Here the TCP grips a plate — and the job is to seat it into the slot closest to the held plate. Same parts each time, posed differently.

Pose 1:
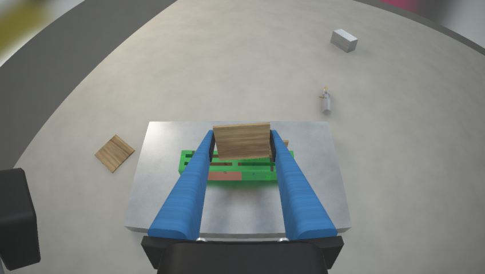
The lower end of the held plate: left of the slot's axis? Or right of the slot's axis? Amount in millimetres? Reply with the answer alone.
left, 17.6 mm

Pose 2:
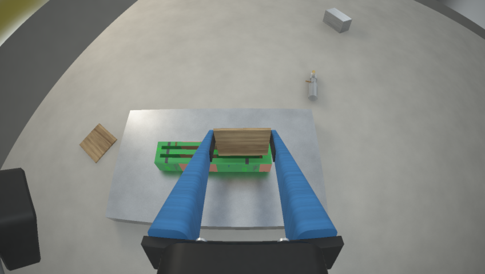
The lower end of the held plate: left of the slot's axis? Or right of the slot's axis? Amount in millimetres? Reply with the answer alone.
right, 5.5 mm

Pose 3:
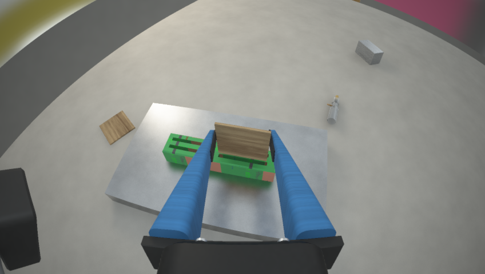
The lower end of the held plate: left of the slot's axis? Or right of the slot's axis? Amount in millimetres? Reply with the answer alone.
0.0 mm

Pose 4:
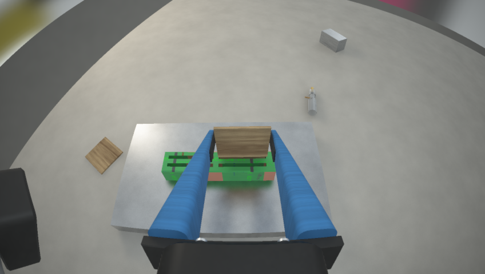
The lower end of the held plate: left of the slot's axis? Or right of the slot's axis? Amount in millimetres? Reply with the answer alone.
right, 0.2 mm
